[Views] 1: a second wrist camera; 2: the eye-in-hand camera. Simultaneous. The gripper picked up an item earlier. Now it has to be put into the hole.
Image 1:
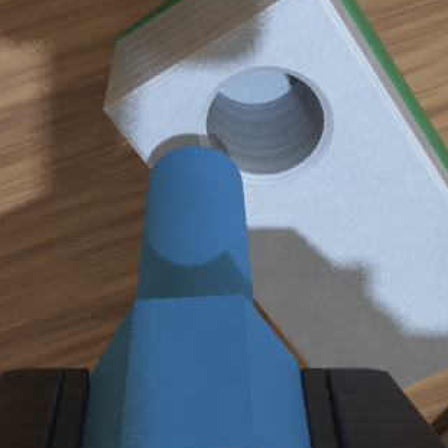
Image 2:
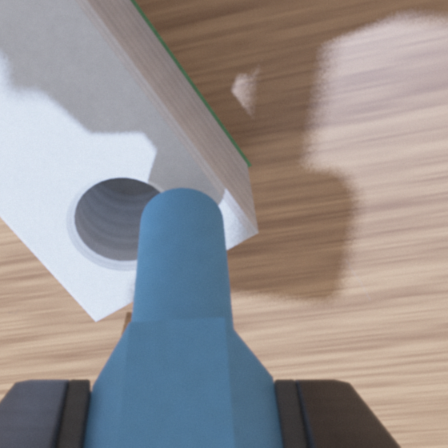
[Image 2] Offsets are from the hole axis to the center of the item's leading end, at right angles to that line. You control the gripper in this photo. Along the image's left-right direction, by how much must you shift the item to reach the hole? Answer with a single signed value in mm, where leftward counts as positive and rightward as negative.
+10 mm
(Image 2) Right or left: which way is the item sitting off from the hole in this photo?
right
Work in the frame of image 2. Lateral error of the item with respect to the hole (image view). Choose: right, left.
Right
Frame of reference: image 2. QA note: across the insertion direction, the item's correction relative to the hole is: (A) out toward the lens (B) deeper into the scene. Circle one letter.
B
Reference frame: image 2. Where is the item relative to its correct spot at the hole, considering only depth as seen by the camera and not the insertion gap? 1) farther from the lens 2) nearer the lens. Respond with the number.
2
